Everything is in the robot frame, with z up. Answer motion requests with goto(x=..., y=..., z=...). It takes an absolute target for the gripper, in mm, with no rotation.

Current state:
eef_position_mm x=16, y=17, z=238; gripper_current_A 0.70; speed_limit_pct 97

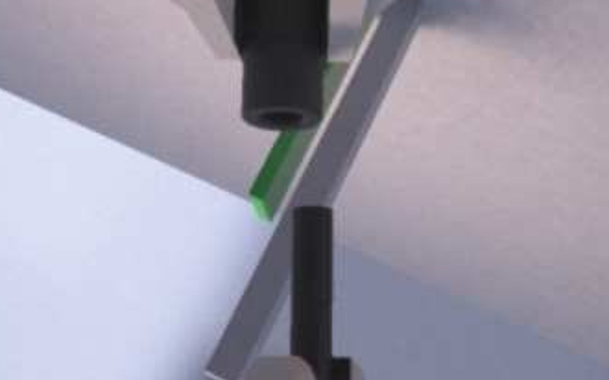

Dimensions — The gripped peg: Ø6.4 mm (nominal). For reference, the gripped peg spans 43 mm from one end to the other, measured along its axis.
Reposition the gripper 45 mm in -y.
goto(x=16, y=-28, z=238)
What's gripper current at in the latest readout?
0.70 A
